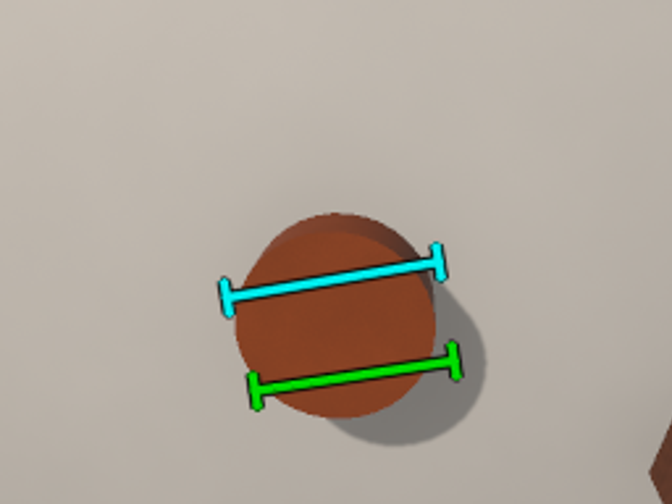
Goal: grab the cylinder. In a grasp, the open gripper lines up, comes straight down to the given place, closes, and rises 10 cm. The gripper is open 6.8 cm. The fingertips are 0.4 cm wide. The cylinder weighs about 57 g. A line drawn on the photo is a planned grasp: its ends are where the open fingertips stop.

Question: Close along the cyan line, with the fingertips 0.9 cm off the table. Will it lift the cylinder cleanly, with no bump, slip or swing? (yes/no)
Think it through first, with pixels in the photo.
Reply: Open fingertips: (226, 297) and (438, 262)
Way in: clear.
The fingers overlap it by 1.2 cm from their tips.
Width at the pads: 5.7 cm
Once gripped, the pads press on it about 15° from head-on.
Weight: about 57 g
Center of mass: (337, 316), 1.2 cm horizontally from the middle of where it's gripped
The pads can hold that.
Answer: yes
